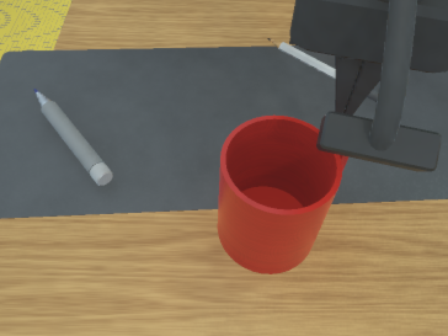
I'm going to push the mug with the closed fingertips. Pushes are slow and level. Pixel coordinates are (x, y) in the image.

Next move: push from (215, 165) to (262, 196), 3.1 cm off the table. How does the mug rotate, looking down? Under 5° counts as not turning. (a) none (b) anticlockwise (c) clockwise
a
